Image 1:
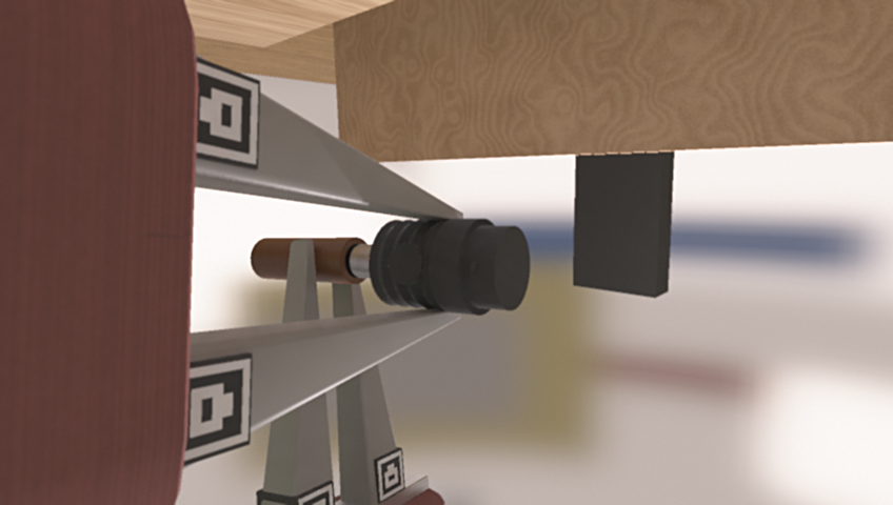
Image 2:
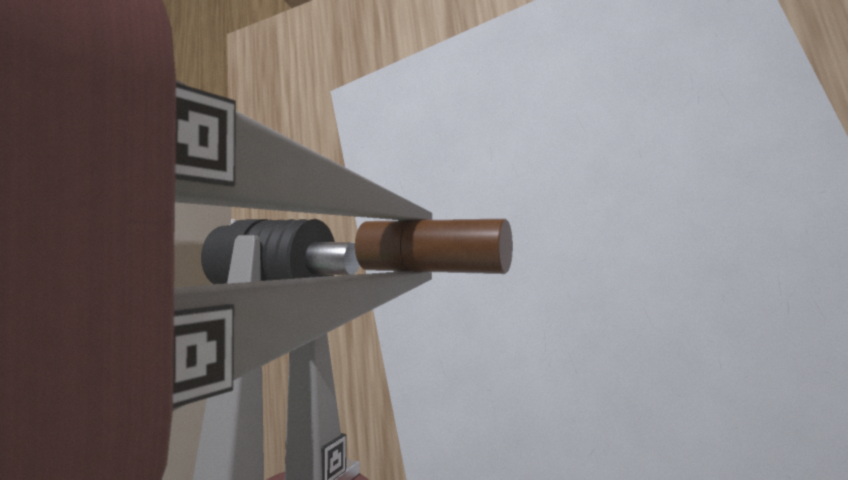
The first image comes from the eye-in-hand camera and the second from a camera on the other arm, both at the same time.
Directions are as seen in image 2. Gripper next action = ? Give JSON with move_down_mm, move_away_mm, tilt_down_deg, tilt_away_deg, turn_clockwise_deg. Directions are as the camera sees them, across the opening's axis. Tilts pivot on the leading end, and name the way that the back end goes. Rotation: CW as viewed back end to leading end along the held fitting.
{"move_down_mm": -4.8, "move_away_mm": 0.0, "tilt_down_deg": 0, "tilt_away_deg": 1, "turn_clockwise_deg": 0}
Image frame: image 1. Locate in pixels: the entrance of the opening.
(356, 260)
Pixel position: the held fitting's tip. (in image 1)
(360, 260)
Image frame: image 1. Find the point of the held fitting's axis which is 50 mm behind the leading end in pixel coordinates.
(482, 266)
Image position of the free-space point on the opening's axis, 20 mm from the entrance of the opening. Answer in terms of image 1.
(399, 261)
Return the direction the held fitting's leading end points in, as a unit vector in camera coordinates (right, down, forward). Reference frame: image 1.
[-0.85, -0.03, 0.53]
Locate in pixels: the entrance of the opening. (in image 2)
(367, 245)
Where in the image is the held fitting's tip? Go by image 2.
(352, 258)
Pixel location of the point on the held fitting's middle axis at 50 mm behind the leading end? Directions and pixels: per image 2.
(245, 256)
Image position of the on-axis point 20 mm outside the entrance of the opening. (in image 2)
(321, 245)
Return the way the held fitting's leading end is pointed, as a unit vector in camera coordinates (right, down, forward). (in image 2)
[0.92, 0.00, -0.39]
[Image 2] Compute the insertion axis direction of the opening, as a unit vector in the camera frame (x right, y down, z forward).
[0.92, 0.00, -0.40]
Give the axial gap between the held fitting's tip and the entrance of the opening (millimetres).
6.4 mm
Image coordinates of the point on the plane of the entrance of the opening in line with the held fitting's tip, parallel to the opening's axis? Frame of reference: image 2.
(367, 259)
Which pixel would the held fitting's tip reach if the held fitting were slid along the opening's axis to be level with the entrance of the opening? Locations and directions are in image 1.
(347, 260)
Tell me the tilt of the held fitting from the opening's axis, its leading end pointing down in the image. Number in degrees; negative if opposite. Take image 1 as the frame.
-1.0
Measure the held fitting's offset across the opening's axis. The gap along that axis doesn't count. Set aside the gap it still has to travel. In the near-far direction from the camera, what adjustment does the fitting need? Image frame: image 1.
Move it farther from the camera.
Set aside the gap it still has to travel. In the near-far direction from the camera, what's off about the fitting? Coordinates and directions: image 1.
It's too near the camera.
